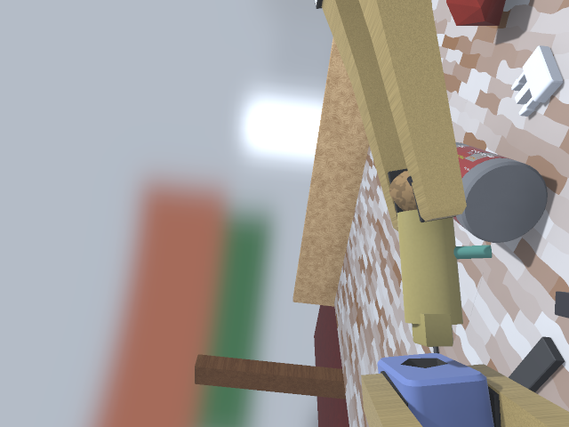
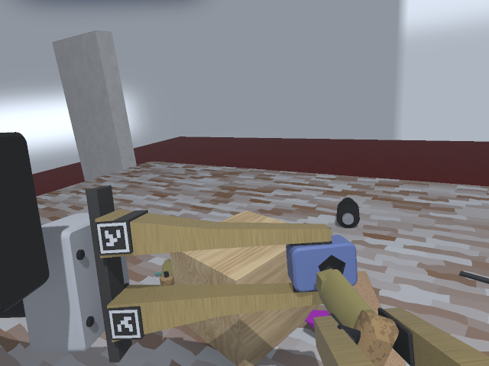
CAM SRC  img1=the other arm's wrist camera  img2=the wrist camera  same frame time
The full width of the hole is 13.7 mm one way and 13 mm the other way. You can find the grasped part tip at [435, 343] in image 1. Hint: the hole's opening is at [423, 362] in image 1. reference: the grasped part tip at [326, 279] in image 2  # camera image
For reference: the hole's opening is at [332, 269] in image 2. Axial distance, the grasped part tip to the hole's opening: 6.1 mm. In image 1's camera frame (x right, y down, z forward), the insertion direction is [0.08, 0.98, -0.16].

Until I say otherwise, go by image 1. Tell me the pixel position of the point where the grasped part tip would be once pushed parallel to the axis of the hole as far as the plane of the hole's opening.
[438, 365]

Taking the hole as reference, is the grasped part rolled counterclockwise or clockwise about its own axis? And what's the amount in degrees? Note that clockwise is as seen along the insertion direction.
Clockwise, 26°

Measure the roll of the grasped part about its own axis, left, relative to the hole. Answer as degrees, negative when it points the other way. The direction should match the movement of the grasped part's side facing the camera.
26

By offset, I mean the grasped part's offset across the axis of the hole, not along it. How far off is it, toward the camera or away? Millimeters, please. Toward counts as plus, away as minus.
+4 mm

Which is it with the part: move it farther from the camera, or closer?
Move it farther from the camera, 4 mm.

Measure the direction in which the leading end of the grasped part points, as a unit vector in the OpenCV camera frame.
[0.02, 0.99, -0.16]

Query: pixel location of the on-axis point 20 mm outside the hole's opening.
[414, 295]

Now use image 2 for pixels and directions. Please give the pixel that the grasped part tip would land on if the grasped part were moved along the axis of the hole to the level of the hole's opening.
[322, 274]

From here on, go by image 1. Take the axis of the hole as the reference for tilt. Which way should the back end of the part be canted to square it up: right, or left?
It should be canted left.

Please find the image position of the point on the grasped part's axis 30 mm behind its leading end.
[426, 241]

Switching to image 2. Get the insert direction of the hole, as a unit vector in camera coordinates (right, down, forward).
[-0.07, -0.10, 0.99]

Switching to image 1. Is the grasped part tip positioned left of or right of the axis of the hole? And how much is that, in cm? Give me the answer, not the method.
Right, 0.4 cm

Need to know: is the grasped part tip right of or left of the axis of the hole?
Right

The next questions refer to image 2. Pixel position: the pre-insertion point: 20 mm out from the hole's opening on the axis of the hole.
[348, 286]
